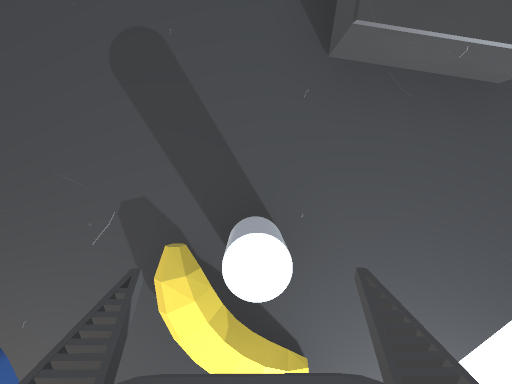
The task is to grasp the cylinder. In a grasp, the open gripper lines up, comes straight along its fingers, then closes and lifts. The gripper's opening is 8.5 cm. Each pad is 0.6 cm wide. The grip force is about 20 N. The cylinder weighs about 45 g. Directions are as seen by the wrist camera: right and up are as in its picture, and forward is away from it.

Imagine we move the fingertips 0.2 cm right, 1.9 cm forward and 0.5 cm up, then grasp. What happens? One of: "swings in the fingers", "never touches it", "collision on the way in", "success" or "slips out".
never touches it

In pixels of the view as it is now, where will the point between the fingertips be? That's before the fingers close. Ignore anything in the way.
(253, 254)

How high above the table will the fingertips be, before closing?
6.5 cm
